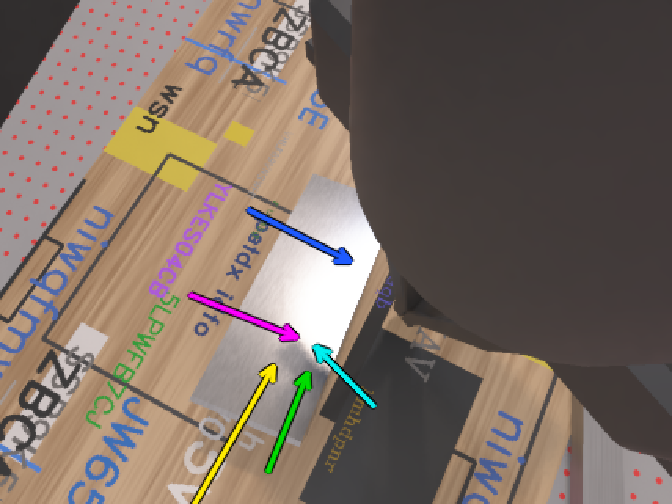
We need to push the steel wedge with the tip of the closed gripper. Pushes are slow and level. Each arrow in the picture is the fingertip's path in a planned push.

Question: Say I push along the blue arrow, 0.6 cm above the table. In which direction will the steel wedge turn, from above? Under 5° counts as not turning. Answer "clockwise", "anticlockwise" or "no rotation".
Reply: clockwise
